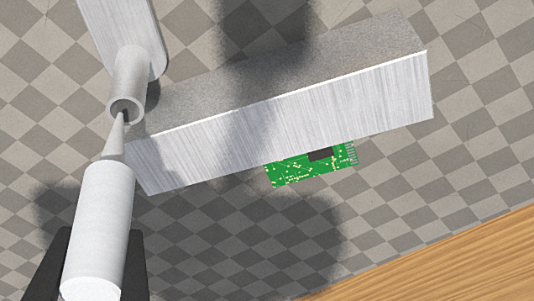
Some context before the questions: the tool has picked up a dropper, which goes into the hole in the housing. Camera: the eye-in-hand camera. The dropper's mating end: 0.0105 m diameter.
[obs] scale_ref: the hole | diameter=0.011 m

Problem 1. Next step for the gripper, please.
Move the dropper 1.4 mm right and 1.8 mm to the near side. Then push it straight in.
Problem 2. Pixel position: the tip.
[120, 114]
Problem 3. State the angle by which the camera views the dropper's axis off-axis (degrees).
40
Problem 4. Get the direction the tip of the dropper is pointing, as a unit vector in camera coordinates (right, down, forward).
[0.01, -0.68, 0.73]
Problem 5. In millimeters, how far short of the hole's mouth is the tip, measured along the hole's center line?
0.2 mm
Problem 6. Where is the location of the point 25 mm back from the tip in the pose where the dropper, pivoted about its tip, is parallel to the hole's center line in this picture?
[112, 162]
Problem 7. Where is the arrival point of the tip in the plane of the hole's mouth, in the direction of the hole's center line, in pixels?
[120, 114]
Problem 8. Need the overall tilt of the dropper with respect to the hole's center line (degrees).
0
